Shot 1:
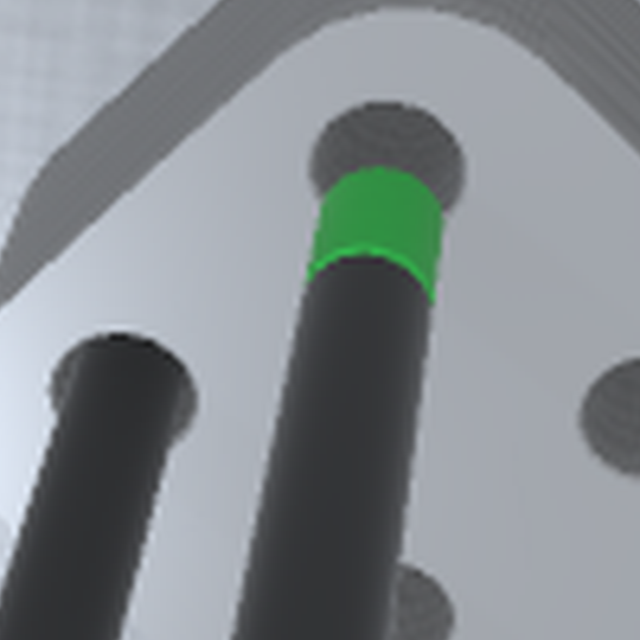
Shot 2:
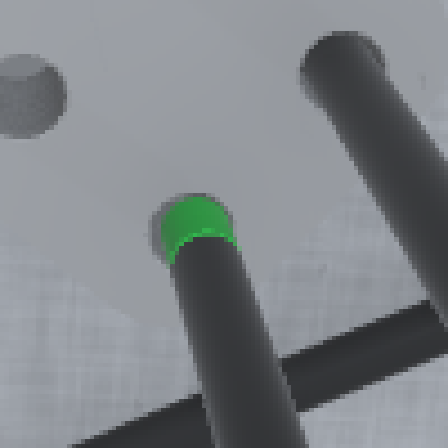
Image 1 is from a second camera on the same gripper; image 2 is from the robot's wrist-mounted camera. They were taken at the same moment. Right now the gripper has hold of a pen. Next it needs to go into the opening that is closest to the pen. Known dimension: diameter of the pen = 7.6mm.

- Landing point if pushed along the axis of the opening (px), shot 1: (385, 196)
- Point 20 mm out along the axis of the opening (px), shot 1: (361, 325)
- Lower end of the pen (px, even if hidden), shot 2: (194, 227)
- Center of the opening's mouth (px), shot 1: (388, 170)
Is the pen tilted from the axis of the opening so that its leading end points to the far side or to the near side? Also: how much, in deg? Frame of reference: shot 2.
0 deg
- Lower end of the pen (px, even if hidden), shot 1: (382, 215)
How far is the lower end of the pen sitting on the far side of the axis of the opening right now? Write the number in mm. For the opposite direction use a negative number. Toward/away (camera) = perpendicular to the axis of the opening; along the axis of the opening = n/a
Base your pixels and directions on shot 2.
-1.7
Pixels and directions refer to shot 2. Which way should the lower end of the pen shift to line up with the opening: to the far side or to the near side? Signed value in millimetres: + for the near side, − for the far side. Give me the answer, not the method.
-1.7
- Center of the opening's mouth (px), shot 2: (191, 234)
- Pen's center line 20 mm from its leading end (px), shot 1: (355, 376)
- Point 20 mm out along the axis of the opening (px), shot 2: (212, 303)
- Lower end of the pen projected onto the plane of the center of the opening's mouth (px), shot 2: (191, 218)
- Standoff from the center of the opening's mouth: 2.7 mm
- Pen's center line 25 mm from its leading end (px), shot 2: (221, 316)
